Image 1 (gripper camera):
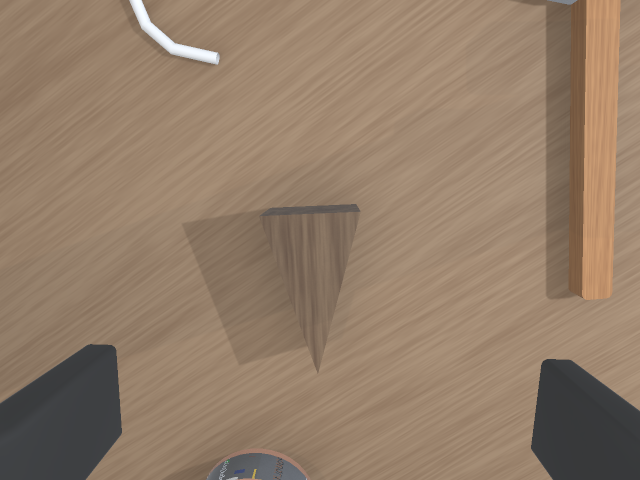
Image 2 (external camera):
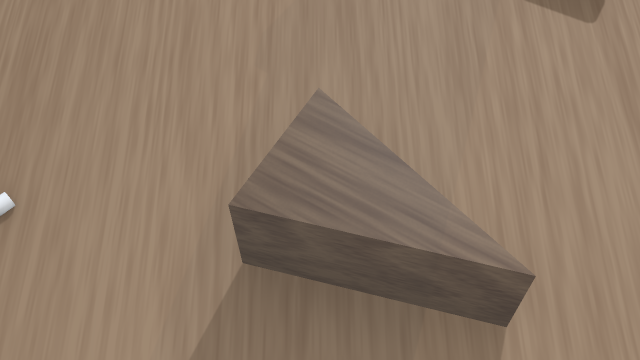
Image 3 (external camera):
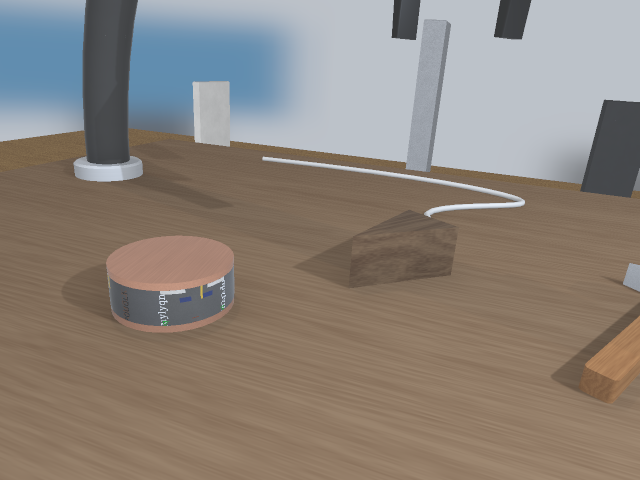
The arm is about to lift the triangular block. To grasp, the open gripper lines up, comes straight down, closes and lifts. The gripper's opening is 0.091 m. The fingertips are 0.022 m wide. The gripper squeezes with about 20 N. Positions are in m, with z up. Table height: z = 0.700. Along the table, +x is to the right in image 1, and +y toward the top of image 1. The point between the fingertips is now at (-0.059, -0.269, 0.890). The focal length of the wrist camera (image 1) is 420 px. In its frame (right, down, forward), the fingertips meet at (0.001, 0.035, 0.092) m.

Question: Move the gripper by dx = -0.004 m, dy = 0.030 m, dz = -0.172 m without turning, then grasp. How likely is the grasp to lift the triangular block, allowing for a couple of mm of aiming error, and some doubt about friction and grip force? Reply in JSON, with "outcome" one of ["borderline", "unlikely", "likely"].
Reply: {"outcome": "borderline"}
